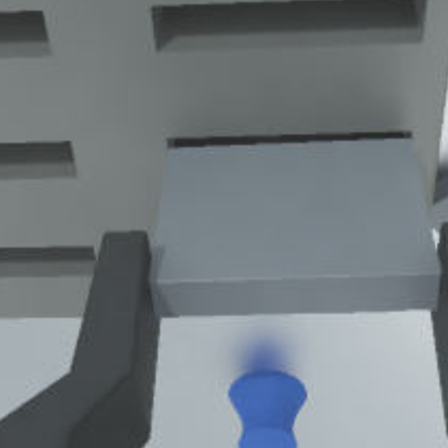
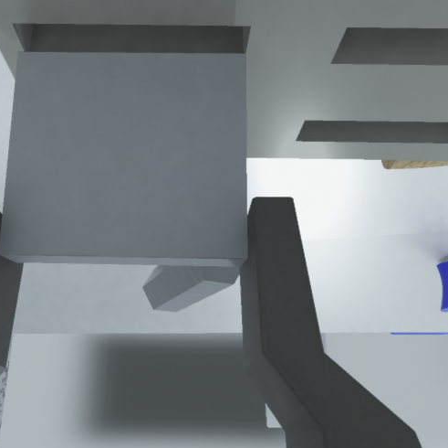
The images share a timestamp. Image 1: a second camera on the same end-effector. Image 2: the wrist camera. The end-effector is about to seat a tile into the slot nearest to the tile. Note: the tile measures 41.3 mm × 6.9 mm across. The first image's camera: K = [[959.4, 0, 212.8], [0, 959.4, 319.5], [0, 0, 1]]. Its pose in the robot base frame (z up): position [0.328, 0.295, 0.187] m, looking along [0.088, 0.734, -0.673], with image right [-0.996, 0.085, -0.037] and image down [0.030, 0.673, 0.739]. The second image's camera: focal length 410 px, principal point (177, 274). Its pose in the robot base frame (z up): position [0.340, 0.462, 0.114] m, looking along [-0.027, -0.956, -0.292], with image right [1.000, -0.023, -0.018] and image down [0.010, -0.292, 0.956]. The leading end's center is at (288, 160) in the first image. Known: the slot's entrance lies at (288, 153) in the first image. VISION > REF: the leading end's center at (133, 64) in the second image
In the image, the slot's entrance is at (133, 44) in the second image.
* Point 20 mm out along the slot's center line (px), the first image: (290, 230)
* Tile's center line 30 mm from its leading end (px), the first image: (292, 264)
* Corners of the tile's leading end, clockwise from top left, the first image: (168, 147), (410, 137), (408, 172), (172, 181)
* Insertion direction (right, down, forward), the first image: [0.04, -0.74, 0.67]
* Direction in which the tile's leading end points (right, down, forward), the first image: [0.04, -0.65, 0.76]
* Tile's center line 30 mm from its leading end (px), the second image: (127, 218)
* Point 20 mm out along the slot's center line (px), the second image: (128, 135)
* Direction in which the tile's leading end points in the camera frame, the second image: [0.02, -0.99, 0.17]
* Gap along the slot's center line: 4 mm
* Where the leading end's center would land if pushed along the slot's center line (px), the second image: (134, 49)
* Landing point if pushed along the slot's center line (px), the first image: (288, 147)
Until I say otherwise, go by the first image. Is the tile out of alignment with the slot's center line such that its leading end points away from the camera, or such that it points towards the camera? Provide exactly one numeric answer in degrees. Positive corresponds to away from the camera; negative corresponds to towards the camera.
7.4
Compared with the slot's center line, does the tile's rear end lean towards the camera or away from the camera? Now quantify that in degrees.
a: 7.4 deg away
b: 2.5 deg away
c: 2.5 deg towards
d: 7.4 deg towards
d
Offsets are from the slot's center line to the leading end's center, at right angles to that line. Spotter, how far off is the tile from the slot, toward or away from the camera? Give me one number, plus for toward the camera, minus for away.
+1 mm
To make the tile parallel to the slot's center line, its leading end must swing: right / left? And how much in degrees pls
Right, 0.4 deg
